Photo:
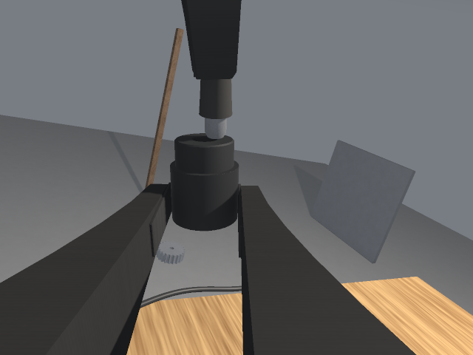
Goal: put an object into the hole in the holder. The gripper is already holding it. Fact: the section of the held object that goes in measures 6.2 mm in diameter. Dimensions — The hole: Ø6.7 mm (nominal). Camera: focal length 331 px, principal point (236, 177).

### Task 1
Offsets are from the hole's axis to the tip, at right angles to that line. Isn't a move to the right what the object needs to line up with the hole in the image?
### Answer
No

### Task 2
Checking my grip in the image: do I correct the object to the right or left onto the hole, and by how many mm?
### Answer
Left, 3.1 mm

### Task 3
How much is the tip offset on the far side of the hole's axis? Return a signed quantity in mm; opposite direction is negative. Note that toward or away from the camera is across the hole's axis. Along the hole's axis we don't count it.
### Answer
1.6

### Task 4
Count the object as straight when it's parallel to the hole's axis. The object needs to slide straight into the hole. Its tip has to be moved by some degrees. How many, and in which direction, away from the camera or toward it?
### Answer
10 degrees, toward the camera.

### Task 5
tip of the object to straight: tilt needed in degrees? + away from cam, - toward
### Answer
-10°
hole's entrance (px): (204, 138)
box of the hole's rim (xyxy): [192, 136, 216, 141]
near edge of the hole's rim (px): (204, 141)
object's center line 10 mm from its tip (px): (215, 101)
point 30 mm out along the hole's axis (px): (203, 23)
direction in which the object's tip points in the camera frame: [-0.04, 0.88, 0.48]

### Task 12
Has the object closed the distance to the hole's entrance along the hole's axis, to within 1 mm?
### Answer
yes
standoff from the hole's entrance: 0.6 mm
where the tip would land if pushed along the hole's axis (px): (215, 137)
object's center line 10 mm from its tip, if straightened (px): (215, 100)
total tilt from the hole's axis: 10 degrees
